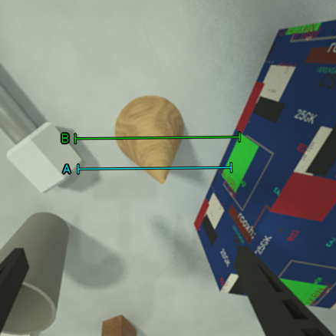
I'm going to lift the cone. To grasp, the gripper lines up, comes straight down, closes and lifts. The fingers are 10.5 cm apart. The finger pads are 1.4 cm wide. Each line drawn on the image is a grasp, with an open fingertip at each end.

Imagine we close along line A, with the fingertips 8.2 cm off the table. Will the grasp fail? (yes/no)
no
